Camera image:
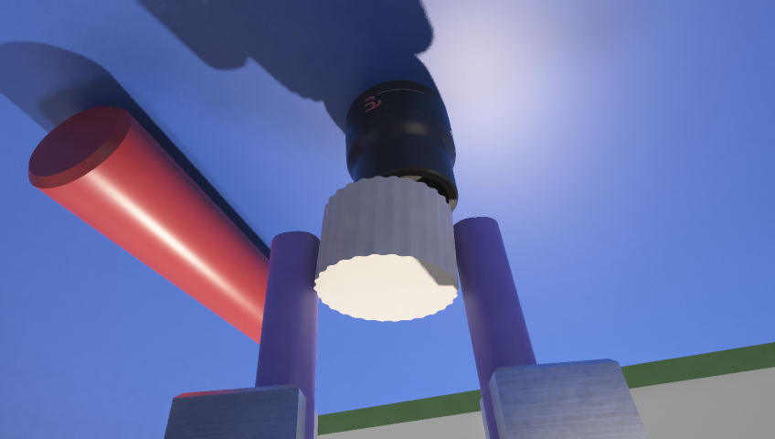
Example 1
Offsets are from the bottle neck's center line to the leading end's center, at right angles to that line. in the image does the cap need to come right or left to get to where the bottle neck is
right

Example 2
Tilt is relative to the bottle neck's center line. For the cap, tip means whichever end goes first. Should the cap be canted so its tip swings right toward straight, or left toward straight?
Left

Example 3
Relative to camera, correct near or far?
Far

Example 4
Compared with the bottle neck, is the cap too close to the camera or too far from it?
Too close
